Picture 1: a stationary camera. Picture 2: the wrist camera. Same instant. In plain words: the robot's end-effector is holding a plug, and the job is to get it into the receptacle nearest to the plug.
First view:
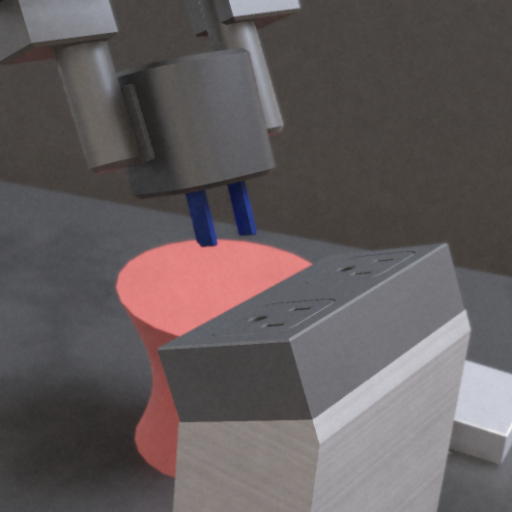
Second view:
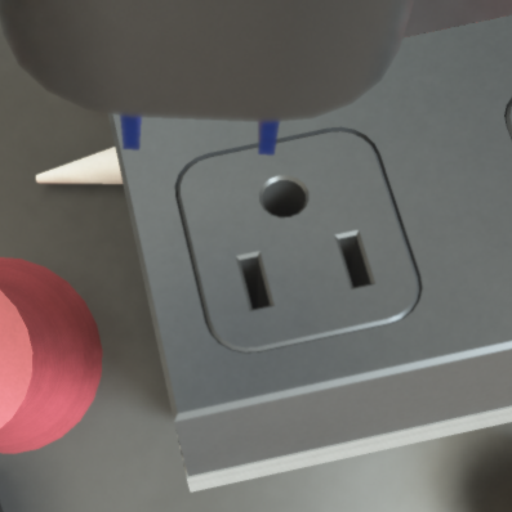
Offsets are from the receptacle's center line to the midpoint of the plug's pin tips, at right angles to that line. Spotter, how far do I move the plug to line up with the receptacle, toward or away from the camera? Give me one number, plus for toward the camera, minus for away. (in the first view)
-5 mm
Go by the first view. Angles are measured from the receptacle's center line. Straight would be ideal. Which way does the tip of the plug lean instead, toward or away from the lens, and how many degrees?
Toward the lens, 4°
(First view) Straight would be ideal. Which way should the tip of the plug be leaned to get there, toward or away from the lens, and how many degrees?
Away from the lens, 4°
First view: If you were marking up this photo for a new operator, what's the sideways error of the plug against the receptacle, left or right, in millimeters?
Left, 9 mm
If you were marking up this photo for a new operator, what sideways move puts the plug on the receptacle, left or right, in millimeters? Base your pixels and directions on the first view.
Right, 9 mm
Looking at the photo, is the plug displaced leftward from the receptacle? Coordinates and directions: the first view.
Yes
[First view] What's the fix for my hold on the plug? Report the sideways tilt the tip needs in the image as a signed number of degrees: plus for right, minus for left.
3°
